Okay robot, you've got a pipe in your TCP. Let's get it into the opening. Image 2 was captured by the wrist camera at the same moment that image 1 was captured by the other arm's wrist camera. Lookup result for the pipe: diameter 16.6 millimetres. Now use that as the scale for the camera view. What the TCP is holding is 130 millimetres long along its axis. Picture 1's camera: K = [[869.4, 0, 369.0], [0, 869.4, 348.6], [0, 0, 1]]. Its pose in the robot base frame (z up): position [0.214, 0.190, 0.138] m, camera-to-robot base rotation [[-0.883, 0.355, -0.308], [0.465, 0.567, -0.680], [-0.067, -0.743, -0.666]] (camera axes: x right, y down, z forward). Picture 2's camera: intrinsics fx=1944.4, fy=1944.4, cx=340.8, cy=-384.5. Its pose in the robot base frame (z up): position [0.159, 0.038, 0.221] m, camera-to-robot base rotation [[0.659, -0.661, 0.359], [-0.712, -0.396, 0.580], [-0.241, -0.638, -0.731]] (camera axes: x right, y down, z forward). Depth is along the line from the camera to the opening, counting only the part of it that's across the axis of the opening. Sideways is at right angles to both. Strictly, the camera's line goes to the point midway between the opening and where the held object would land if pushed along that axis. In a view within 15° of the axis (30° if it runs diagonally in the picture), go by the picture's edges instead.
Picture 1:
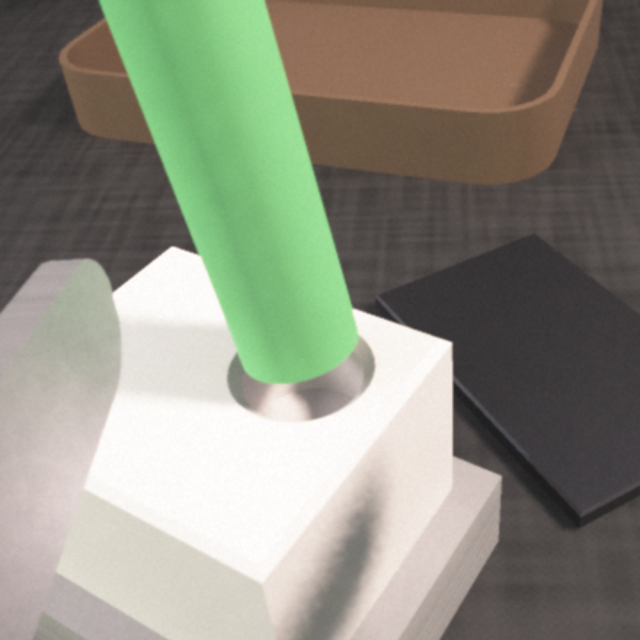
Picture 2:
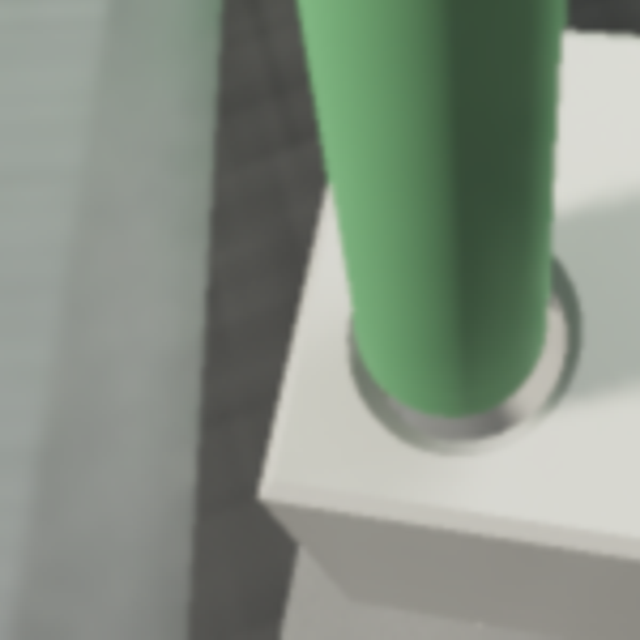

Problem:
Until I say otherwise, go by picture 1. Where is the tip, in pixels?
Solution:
(300, 345)
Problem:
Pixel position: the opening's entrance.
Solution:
(301, 368)
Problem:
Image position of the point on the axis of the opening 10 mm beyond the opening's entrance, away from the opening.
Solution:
(292, 313)
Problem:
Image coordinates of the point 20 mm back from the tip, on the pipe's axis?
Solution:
(257, 218)
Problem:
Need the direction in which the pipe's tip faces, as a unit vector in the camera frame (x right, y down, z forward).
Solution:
[0.22, 0.79, 0.58]
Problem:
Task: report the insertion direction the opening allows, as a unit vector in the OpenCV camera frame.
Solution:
[0.07, 0.74, 0.67]
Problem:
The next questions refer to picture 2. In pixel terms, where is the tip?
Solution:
(450, 317)
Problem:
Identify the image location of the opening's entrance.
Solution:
(463, 332)
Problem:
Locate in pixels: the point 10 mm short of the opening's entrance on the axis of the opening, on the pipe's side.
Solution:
(439, 287)
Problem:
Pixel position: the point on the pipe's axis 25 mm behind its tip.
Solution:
(444, 202)
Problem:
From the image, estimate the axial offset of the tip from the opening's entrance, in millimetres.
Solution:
4.2
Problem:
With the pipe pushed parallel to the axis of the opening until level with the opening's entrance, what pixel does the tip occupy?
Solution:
(460, 335)
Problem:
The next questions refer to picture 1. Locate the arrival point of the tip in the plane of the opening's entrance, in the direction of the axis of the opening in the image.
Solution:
(303, 367)
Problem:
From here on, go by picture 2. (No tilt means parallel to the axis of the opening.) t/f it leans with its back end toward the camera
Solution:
true
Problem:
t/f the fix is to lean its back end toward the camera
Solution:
false
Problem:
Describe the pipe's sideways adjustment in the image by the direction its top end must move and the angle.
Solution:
Left, 8°
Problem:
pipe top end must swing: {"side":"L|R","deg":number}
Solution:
{"side":"L","deg":8}
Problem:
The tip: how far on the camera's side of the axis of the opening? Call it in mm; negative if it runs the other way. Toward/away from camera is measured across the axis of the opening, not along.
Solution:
0.1
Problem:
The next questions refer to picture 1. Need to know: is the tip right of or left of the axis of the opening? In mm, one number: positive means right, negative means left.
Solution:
0.4
